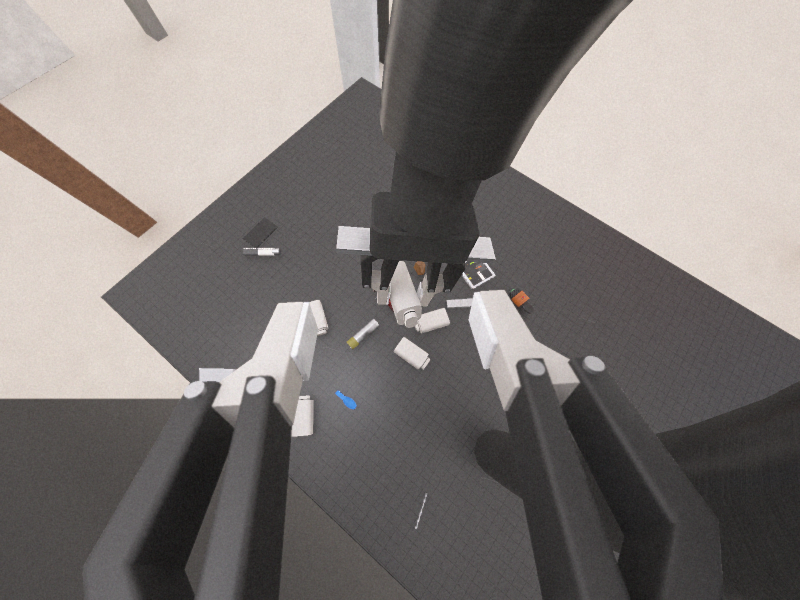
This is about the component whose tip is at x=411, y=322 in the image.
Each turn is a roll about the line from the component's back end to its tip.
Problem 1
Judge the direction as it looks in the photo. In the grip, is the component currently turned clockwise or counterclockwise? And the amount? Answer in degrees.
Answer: 10 degrees counterclockwise
